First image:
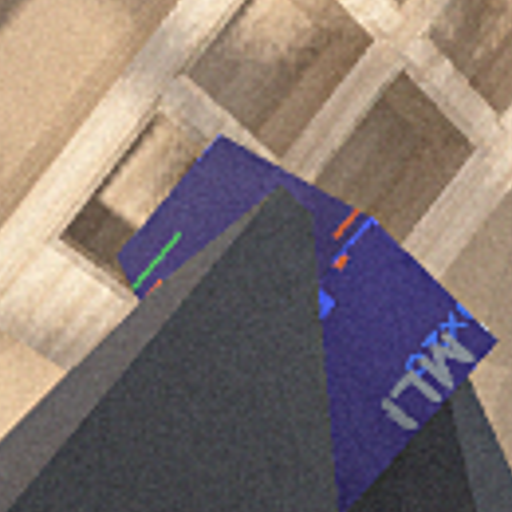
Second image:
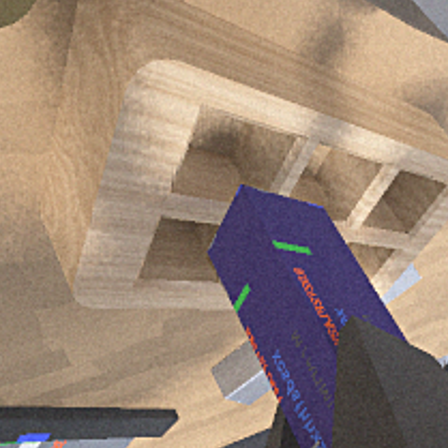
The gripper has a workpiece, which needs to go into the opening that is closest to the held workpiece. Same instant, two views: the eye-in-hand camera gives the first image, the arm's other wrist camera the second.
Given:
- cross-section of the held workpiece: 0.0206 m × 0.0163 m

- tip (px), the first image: (214, 235)
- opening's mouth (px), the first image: (161, 216)
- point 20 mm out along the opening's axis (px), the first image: (197, 242)
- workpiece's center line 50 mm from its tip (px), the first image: (339, 362)
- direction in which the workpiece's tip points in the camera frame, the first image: [-0.31, -0.34, 0.88]
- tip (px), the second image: (266, 228)
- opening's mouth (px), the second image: (237, 169)
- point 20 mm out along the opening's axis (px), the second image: (279, 237)
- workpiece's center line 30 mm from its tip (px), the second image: (327, 339)
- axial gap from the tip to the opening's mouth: 13 mm
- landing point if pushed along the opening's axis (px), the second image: (240, 185)
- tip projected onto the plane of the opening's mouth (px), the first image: (189, 218)
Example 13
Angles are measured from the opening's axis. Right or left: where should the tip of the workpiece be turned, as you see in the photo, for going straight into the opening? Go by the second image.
left
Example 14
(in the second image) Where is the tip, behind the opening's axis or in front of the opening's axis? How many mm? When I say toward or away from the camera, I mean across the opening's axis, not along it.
behind, 4 mm
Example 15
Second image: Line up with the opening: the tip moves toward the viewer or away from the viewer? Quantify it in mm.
toward, 4 mm
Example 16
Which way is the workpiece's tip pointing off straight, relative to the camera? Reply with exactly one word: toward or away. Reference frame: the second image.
away
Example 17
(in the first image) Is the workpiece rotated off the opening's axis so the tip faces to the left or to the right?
right
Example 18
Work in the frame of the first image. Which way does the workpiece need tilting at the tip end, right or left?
Left
